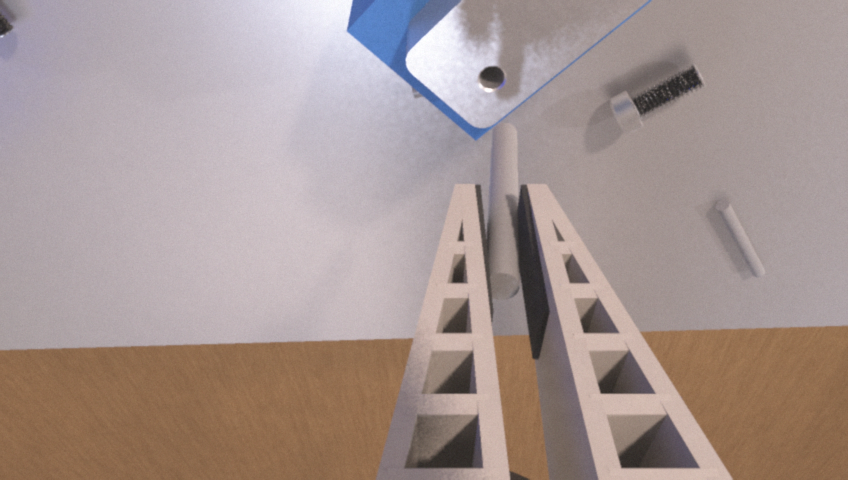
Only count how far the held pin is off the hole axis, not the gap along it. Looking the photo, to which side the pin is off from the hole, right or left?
Right

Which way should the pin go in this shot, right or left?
It should go left.

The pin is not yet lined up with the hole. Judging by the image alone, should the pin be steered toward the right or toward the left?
Toward the left

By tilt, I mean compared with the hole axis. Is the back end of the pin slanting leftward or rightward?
It slants leftward.

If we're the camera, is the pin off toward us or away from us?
away from us

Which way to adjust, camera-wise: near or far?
Near.

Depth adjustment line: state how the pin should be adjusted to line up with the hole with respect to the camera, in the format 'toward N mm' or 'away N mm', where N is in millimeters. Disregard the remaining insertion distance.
toward 7.8 mm

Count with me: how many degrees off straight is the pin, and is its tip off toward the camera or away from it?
9.0 degrees, away from the camera.

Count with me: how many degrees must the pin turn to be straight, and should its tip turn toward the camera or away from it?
9.0 degrees, toward the camera.

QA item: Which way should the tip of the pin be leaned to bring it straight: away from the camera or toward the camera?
The tip should be leaned 9.0° toward the camera.
